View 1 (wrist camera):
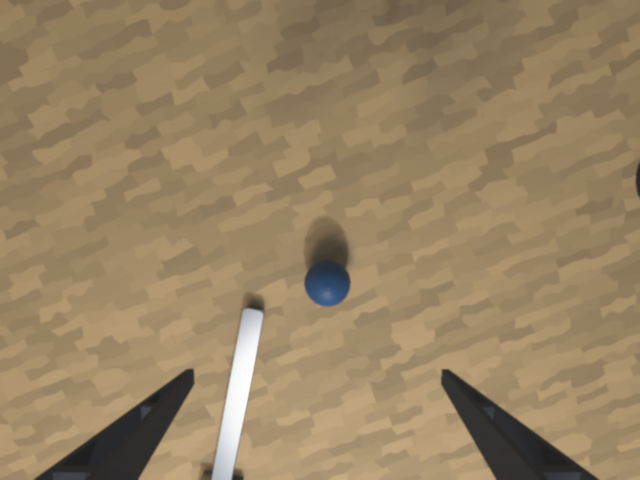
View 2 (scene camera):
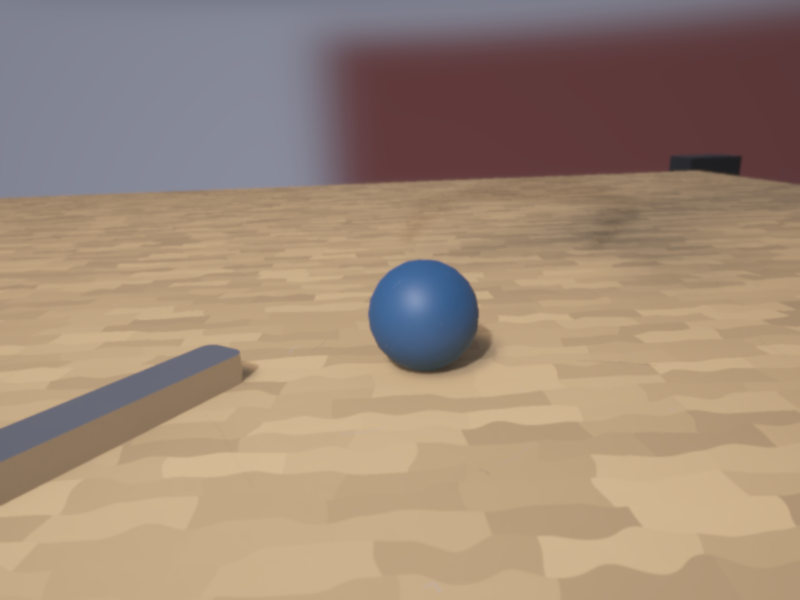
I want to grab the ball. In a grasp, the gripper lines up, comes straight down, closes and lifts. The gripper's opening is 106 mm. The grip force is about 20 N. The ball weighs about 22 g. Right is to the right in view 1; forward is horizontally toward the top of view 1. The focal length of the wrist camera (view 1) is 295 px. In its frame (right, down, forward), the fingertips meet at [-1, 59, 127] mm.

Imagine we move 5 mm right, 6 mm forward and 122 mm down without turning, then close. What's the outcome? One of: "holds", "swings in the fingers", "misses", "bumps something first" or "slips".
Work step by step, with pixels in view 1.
Open fingertips: [261, 284] and [387, 285]
Their height above the table: 37 mm
Way in: clear.
The fingers overlap it by 4 mm from their tips.
They meet a corner or a slope.
That's too steep for friction to hold.
Answer: slips

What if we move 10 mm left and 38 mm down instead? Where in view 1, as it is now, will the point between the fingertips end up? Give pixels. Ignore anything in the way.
[300, 336]

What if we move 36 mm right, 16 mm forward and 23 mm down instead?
[391, 318]
